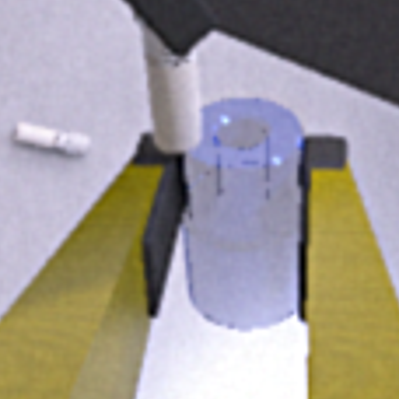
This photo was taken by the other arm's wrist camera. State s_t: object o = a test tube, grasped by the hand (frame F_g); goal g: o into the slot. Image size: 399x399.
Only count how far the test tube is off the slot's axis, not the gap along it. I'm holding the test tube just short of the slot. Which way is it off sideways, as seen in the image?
Left.
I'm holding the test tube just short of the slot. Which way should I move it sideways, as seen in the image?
Right.
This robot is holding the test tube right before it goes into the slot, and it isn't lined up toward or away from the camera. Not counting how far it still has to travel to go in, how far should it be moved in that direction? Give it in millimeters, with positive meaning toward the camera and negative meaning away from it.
-5.0 mm
